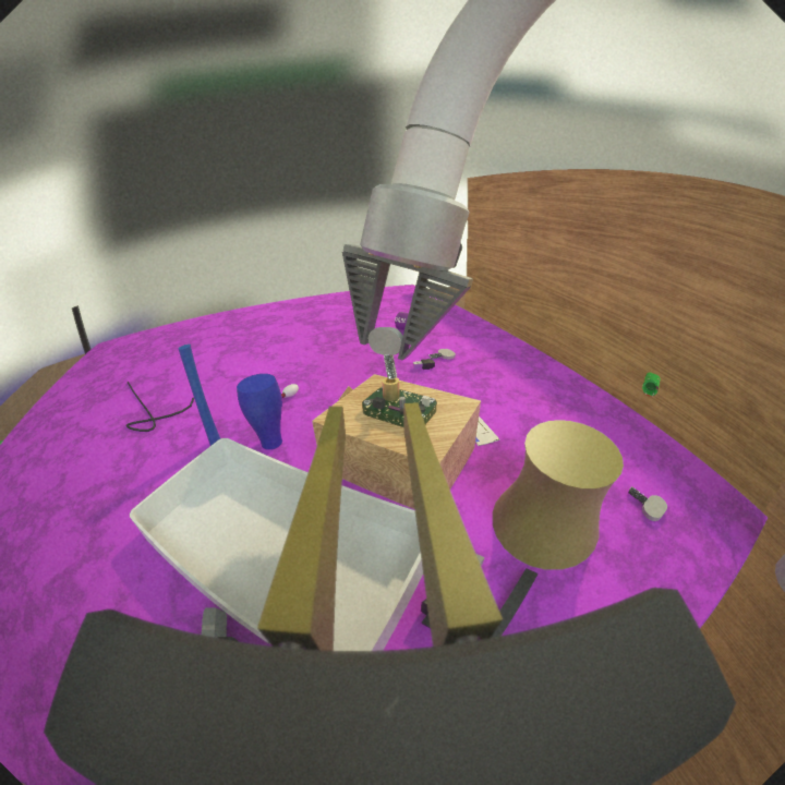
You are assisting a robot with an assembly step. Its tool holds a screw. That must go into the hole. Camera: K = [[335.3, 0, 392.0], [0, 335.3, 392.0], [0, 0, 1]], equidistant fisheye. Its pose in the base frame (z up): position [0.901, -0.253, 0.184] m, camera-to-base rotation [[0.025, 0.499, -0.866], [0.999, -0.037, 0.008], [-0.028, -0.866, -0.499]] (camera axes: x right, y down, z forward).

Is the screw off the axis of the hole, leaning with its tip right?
Yes
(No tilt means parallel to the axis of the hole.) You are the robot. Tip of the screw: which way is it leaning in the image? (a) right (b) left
a
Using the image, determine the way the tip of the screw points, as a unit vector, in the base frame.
[0.05, 0.13, -0.99]
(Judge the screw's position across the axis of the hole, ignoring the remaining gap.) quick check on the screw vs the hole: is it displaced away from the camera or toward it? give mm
toward the camera, 5.4 mm
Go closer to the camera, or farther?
Farther.
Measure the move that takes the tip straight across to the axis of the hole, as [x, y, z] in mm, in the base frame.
[-5.4, -1.4, 0.0]
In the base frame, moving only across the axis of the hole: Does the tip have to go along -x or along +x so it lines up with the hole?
-x
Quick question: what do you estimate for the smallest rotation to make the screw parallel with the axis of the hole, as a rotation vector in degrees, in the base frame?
[-8, 3, 0]
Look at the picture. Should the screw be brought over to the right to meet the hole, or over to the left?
left
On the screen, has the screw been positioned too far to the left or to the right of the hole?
It has been positioned too far to the right.
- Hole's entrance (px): (390, 380)
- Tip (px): (392, 377)
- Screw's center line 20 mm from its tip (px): (388, 354)
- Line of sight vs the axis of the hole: 62°
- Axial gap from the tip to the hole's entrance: 5.8 mm
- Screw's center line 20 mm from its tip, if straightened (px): (391, 354)
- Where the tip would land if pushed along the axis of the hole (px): (392, 383)
